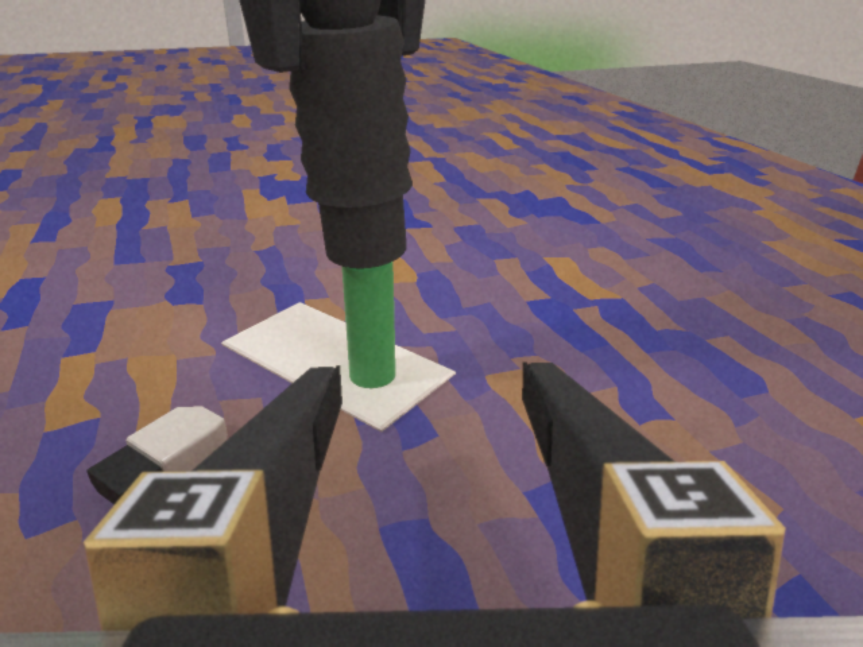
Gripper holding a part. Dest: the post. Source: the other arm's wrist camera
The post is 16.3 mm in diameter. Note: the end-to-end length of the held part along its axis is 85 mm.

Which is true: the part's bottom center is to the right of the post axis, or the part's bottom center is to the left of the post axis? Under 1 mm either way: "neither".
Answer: neither

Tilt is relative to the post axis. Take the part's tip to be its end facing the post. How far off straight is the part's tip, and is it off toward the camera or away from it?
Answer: 2°, away from the camera

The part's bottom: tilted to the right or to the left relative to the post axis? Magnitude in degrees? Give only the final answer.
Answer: Right, 3 degrees

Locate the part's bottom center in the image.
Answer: (366, 249)

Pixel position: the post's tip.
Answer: (367, 260)

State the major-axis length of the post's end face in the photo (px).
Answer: 51 px

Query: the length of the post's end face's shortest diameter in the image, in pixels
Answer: 22 px

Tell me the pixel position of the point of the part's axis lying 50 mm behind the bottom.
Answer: (348, 83)

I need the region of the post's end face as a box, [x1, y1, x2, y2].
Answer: [341, 249, 393, 271]

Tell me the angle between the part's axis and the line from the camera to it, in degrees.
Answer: 63 degrees

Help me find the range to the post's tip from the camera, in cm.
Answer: 20.3 cm

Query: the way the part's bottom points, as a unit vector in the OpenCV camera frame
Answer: [0.04, 0.83, 0.55]

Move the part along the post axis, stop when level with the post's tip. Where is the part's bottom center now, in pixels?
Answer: (367, 260)
